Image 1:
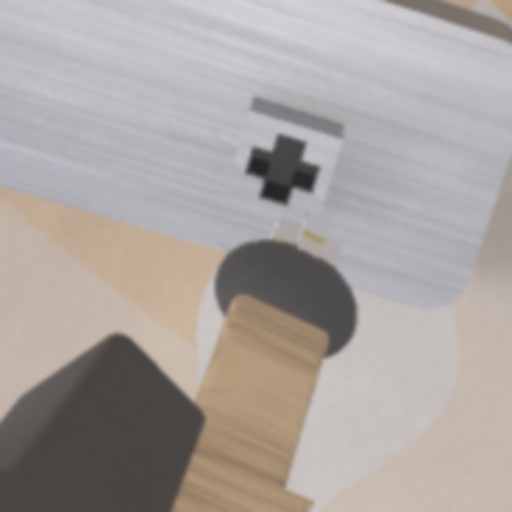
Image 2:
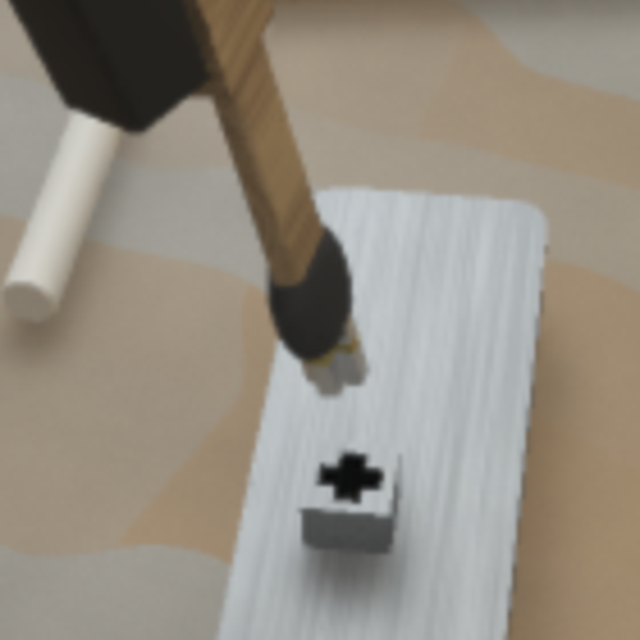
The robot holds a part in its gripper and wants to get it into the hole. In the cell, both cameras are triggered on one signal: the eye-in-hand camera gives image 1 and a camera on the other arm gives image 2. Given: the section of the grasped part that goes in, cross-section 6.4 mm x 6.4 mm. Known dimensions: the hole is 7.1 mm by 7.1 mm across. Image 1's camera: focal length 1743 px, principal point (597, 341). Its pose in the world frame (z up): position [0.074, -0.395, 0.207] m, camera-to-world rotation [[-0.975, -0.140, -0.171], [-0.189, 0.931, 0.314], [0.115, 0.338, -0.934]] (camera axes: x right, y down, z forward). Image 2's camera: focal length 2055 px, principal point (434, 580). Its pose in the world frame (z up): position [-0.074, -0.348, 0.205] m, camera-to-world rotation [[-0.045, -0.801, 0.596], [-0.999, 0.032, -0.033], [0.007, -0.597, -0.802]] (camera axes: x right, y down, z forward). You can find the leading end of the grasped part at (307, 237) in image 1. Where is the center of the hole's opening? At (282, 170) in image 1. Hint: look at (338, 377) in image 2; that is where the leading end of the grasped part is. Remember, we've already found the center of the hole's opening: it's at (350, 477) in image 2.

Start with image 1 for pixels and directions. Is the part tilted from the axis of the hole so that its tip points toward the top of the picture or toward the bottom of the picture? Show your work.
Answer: Tip at (307, 237)
30 mm back along its center line: (252, 405)
If it were straight, that would be at (292, 343)
The difference has a component of 63.6 px toward the bottom of the picture
At about 11.58 px/mm, that's 63.6 / 11.58 = 5.5 mm
Its back end leans asin(5.5 / 30) = 11° that way, so its tip points toward the top of the picture
Final answer: Up
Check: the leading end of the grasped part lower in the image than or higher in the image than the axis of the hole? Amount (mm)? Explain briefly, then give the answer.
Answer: Tip at (307, 237), hole at (282, 170)
Gap along the axis ≈ 21.1 mm
Pushed straight in, it lands at (315, 182)
Its miss has a component of 13.2 px toward the bottom of the picture
Scale that way ≈ 9.07 px/mm
Offset = 13.2 / 9.07 = 1.5 mm
Final answer: Lower, 1.5 mm
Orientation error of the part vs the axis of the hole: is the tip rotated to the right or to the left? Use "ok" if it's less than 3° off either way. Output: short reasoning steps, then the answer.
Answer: Tip at (307, 237)
30 mm back along its center line: (252, 405)
If it were straight, that would be at (292, 343)
The difference has a component of 45.1 px to the left
At about 12.54 px/mm, that's 45.1 / 12.54 = 3.6 mm
Its back end leans asin(3.6 / 30) = 7° that way, so its tip points to the right
Final answer: Right
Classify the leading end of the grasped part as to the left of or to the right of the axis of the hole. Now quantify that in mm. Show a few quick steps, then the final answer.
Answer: Tip at (307, 237), hole at (282, 170)
Gap along the axis ≈ 21.1 mm
Pushed straight in, it lands at (315, 182)
Its miss has a component of 32.0 px to the right
Scale that way ≈ 9.43 px/mm
Offset = 32.0 / 9.43 = 3.4 mm
Final answer: Right, 3.4 mm
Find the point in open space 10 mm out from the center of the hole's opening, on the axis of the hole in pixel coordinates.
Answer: (277, 194)
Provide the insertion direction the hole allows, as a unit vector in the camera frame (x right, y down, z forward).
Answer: [-0.11, -0.34, 0.93]
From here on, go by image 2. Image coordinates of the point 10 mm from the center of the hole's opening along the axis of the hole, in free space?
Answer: (348, 420)
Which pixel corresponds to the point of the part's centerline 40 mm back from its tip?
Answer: (236, 66)
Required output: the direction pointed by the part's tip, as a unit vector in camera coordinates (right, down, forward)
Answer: [0.20, 0.64, 0.74]
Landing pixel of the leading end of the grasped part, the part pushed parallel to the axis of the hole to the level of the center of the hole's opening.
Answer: (344, 501)
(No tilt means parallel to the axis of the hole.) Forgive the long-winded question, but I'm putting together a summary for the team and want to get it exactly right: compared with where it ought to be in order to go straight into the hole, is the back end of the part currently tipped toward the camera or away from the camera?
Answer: Away
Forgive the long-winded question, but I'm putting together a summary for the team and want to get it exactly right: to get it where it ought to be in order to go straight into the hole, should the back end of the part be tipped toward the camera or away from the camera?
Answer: Toward
